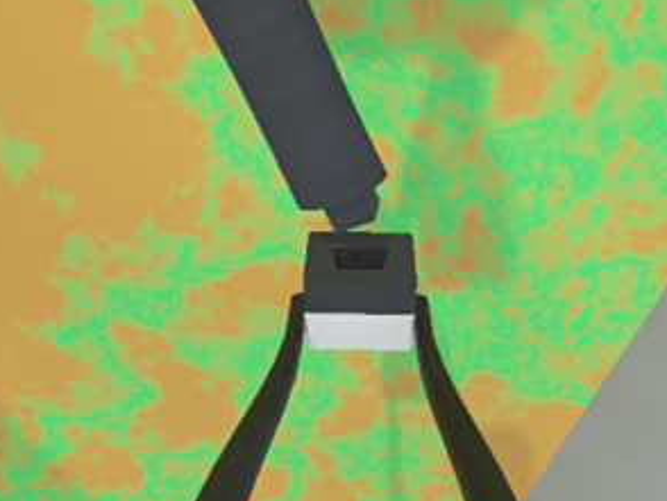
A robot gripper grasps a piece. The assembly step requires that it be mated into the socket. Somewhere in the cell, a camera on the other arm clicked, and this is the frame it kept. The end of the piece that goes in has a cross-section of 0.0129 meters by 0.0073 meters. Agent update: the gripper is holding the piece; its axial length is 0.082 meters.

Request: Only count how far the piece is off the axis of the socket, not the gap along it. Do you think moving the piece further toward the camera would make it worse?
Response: Yes
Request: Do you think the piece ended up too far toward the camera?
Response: Yes
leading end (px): x=355, y=219
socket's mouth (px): x=360, y=256
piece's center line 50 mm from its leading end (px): x=257, y=14
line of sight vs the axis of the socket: 51 degrees
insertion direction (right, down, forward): [-0.01, 0.79, 0.62]
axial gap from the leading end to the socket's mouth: 14.7 mm
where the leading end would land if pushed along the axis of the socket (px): x=355, y=267
